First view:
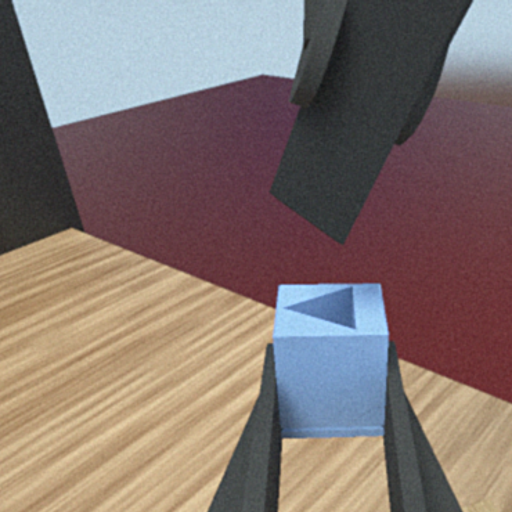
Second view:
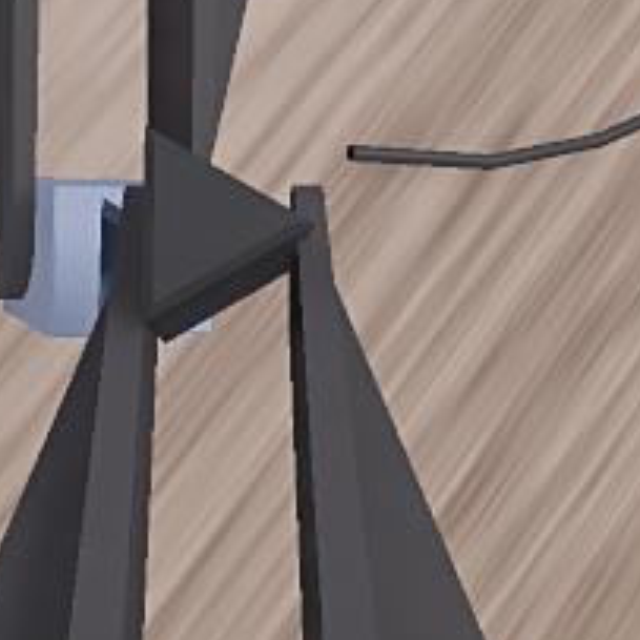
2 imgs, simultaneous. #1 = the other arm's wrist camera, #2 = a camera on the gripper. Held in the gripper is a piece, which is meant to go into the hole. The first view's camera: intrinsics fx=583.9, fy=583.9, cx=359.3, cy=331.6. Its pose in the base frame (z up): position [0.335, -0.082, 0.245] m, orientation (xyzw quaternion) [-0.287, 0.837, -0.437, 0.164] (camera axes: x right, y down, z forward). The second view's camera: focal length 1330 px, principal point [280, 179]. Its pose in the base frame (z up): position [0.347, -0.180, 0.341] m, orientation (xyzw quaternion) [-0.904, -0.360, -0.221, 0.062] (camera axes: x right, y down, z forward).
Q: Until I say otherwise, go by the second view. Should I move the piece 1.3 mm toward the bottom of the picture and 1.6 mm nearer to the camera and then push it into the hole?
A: No. Swing the piece's tail end 4° toward the bottom of the picture and 24° further from the camera, pivoting on its leading end. Then make that move, and guide it straight in.

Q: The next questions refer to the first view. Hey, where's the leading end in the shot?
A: [317, 213]

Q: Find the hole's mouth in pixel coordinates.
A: [330, 307]

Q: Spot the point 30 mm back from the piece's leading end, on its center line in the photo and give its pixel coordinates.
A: [390, 49]

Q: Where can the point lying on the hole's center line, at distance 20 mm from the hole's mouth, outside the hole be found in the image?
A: [328, 211]

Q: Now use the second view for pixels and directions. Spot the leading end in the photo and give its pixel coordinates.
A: [207, 272]

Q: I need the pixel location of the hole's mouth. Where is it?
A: [136, 262]

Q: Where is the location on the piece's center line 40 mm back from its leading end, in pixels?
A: [201, 229]

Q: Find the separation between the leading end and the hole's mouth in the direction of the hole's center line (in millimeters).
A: 20.0 mm

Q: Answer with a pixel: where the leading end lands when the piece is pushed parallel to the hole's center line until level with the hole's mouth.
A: [150, 255]

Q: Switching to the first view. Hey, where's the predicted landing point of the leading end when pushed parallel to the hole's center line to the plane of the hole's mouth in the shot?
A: [320, 309]

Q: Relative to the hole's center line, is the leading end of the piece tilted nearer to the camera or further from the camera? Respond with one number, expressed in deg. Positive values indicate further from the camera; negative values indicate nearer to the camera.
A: 12
